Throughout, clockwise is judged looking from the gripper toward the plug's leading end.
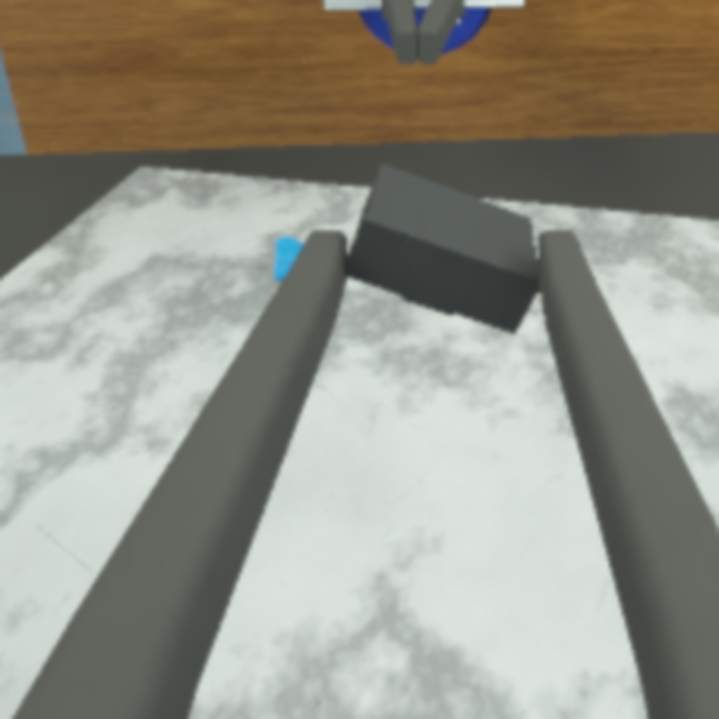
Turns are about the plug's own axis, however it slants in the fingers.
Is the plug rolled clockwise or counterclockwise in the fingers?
clockwise
